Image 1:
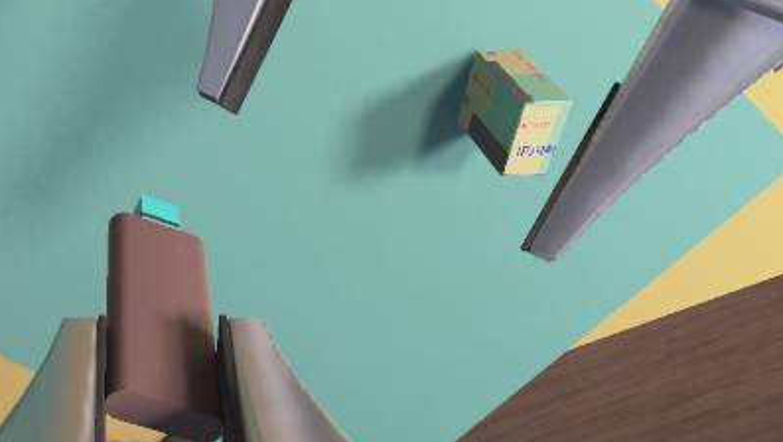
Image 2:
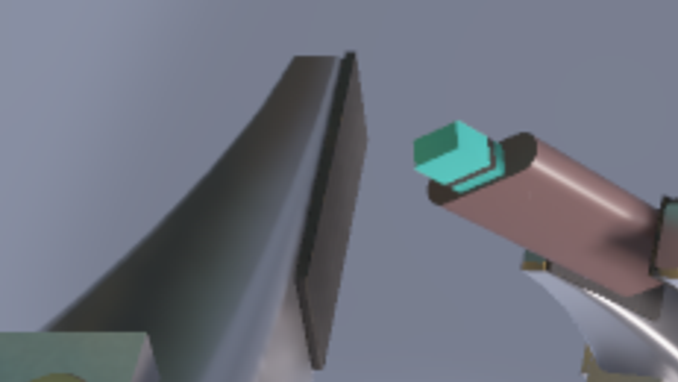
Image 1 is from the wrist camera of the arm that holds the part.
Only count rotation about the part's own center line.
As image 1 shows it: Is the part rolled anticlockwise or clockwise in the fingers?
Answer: Clockwise
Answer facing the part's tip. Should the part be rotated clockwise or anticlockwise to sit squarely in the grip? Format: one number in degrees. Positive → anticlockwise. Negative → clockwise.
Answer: -22
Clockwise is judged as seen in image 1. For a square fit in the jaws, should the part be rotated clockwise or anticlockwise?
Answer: Anticlockwise
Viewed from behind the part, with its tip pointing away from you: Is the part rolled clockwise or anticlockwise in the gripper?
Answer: Clockwise
